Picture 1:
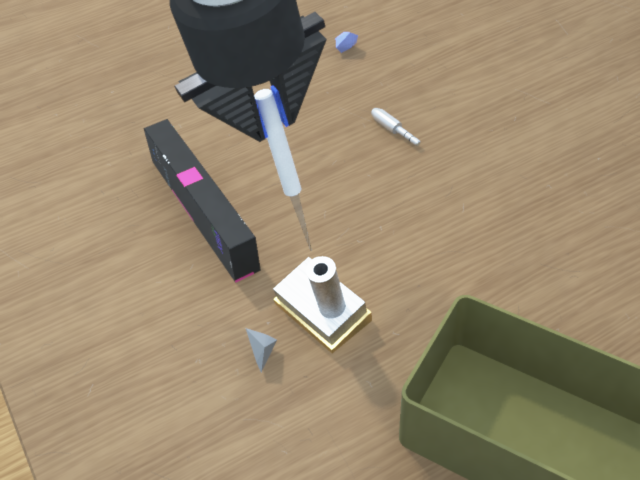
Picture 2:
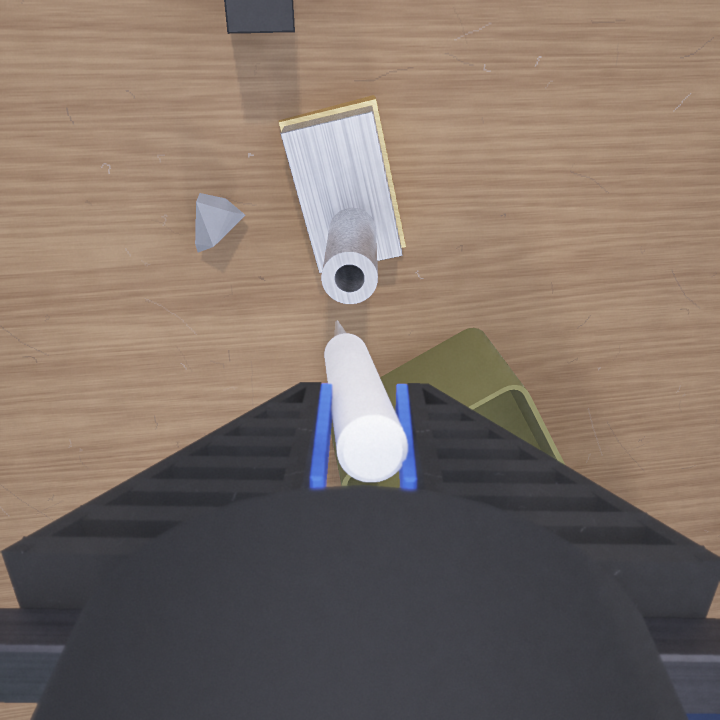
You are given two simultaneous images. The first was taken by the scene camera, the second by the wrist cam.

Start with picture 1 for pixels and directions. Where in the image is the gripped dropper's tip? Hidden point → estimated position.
(311, 250)

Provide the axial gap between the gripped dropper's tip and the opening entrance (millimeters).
31.2 mm

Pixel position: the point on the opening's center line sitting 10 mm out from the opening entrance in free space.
(318, 261)

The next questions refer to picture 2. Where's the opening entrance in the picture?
(349, 278)

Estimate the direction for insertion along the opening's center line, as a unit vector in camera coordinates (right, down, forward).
[0.01, -0.50, 0.87]

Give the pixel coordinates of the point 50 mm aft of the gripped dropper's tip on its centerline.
(345, 354)

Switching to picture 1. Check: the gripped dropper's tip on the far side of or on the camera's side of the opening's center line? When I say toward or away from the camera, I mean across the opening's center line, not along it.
Camera's side

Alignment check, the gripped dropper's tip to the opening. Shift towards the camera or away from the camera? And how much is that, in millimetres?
Away, 3.8 mm

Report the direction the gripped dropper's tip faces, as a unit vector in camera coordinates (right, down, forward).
[0.23, 0.77, 0.60]

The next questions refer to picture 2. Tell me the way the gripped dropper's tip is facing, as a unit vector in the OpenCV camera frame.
[-0.08, -0.22, 0.97]

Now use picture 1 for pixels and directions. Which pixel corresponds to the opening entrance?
(320, 269)

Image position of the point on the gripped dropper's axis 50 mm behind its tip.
(293, 191)

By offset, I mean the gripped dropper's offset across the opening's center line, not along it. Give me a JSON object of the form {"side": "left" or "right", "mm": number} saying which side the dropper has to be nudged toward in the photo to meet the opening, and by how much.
{"side": "right", "mm": 2.5}

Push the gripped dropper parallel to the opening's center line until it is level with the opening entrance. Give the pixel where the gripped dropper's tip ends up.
(318, 274)

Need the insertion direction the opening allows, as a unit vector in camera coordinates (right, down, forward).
[0.16, 0.56, 0.81]

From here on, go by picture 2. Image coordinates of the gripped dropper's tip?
(337, 322)

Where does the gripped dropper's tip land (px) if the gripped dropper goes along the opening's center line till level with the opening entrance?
(340, 285)

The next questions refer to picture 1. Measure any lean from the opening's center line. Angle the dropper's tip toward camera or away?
away

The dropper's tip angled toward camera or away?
toward

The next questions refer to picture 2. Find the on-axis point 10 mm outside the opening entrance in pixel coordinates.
(348, 289)
